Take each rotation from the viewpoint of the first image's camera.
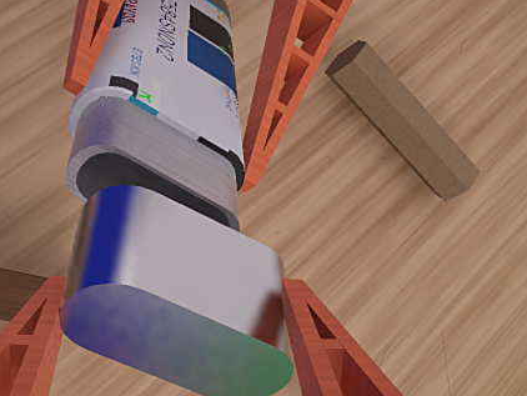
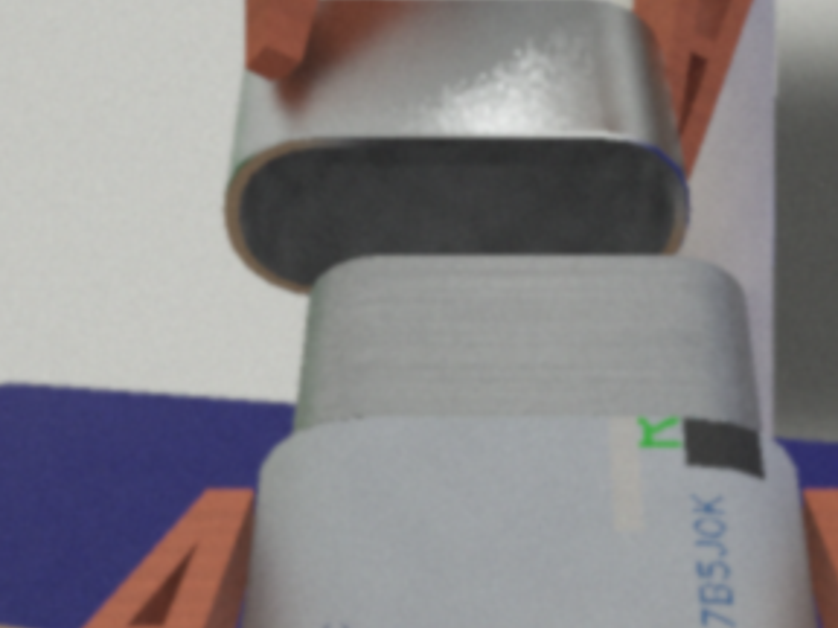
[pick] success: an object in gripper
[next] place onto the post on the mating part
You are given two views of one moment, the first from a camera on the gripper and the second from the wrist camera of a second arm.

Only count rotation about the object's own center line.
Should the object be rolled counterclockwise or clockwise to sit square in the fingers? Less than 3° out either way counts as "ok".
Counterclockwise
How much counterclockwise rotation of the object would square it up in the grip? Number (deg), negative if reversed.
31.4
